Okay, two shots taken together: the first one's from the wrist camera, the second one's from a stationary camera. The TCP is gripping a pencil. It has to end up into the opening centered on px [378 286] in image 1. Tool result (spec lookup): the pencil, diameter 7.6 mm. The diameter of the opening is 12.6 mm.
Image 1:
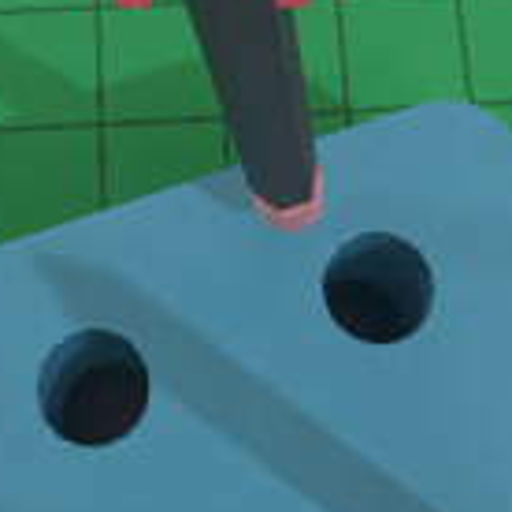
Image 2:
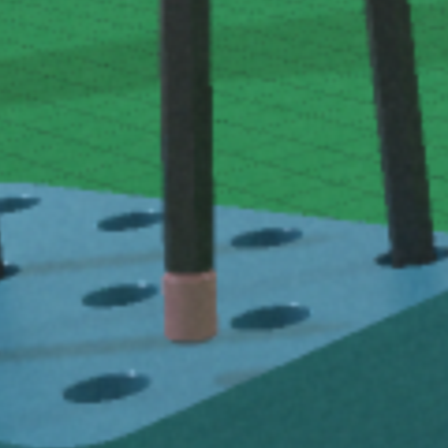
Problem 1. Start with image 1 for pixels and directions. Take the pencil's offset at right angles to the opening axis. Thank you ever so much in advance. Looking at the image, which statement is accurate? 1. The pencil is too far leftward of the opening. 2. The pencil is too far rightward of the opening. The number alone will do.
1
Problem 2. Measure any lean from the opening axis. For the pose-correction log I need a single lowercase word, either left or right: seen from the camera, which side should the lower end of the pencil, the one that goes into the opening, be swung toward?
left
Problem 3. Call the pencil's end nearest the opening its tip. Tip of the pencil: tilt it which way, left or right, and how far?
6° to the left
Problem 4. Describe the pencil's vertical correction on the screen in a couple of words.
Move it down
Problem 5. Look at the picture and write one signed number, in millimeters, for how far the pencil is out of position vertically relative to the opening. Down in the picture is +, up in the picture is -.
-8.6 mm
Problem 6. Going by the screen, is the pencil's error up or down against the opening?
The error is up on the screen.
